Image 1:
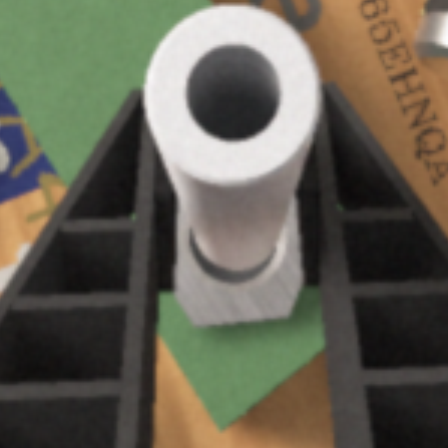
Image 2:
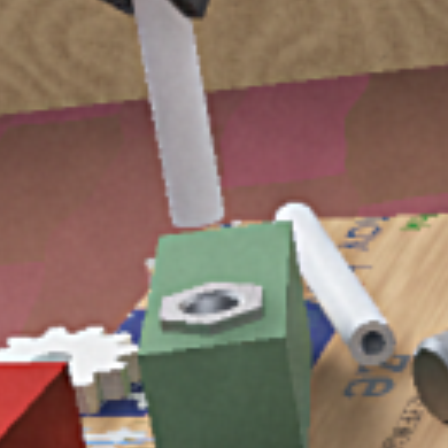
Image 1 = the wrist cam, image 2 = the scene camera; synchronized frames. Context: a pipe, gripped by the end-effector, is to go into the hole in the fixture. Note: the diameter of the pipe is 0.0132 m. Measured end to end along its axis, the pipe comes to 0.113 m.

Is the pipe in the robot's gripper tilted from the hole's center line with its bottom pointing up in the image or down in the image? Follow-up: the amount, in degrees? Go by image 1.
0.0°
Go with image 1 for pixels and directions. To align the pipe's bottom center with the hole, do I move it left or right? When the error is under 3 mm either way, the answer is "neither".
neither
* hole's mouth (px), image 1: (233, 234)
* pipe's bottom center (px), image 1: (237, 222)
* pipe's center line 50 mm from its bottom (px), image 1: (236, 184)
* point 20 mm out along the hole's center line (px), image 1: (233, 224)
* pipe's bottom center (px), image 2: (198, 218)
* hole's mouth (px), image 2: (211, 302)
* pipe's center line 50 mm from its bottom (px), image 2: (163, 21)
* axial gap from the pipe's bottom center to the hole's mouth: 22.4 mm
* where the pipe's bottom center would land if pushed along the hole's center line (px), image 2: (213, 302)
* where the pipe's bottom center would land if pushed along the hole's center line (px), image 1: (238, 233)
